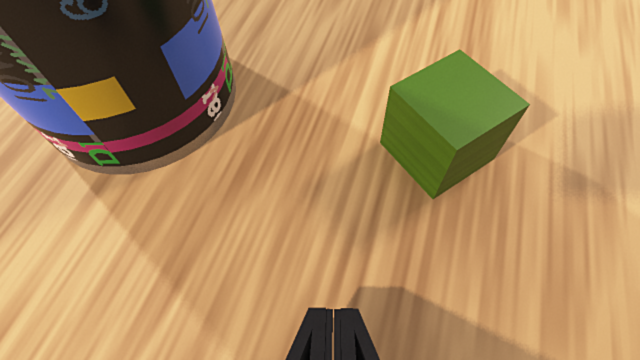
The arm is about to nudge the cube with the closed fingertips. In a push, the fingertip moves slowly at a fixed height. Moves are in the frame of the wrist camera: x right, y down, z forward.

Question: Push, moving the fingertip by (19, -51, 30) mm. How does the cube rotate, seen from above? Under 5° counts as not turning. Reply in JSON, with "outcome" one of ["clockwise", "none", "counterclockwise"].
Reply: {"outcome": "clockwise"}
